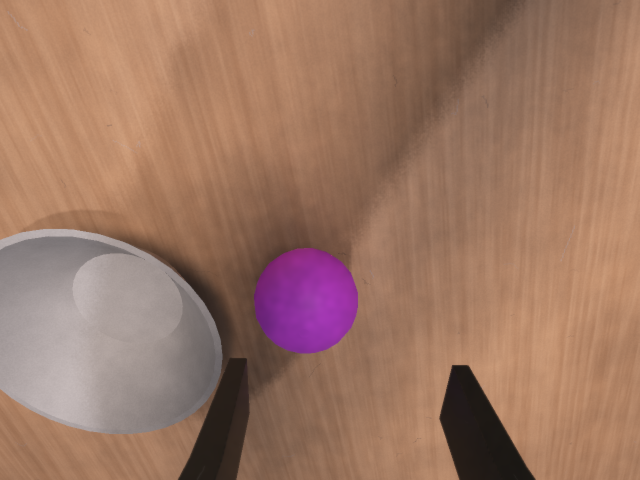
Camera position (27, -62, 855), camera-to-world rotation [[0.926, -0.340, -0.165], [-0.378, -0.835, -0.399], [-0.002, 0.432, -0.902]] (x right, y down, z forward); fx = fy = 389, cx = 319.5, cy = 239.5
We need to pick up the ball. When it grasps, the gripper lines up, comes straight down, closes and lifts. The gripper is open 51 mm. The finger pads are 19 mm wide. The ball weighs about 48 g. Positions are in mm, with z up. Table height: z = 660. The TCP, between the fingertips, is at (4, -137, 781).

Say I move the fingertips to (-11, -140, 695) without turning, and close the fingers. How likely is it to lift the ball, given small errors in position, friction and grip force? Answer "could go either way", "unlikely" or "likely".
unlikely
